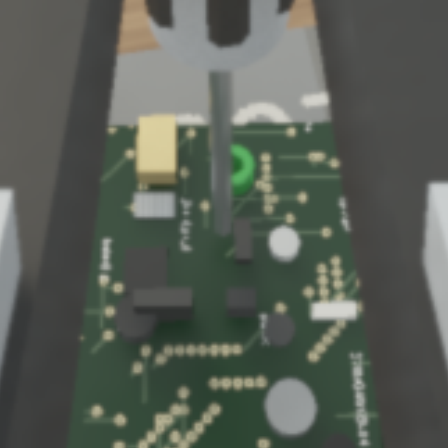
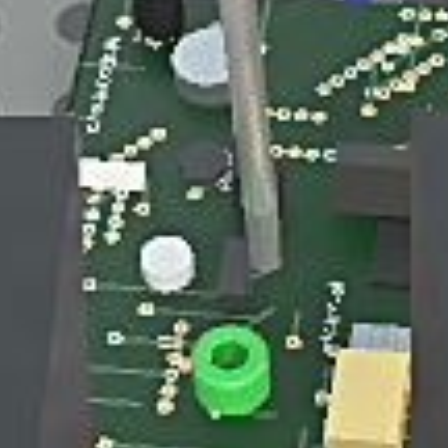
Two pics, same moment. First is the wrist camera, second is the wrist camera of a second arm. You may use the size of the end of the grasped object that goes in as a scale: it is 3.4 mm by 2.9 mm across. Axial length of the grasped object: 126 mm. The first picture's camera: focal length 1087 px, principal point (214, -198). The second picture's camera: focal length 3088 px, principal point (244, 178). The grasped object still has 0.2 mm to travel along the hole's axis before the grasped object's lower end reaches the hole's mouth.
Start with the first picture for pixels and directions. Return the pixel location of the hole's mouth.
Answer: (233, 164)

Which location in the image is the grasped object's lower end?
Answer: (223, 227)

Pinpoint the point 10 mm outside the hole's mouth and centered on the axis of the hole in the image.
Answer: (233, 140)

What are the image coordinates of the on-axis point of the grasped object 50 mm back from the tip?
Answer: (220, 80)

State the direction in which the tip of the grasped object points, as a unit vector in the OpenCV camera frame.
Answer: [0.01, 0.70, 0.72]

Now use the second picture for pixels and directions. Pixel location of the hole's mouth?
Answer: (228, 354)

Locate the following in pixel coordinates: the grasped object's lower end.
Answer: (266, 260)

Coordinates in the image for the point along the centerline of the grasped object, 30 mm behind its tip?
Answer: (245, 72)

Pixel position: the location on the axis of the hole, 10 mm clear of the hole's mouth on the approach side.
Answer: (221, 292)

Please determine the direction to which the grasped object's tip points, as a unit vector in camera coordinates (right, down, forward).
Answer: [0.07, 0.59, 0.80]

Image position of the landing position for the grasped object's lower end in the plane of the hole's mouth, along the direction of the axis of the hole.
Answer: (267, 262)

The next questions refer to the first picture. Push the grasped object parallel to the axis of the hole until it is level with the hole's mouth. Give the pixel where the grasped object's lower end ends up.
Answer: (223, 228)

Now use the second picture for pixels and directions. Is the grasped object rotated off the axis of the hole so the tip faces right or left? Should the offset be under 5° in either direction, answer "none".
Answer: none

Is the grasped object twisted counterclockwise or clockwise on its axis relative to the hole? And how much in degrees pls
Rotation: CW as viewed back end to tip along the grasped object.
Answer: Unclear from this view: probably between 16° clockwise and 19° counterclockwise. I'd look again from closer, or from another side.

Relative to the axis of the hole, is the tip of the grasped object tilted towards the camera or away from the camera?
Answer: Away

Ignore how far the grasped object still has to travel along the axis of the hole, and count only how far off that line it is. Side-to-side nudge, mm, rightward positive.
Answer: -5 mm

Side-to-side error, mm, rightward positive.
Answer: 5 mm

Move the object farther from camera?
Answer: No

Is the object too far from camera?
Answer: Yes
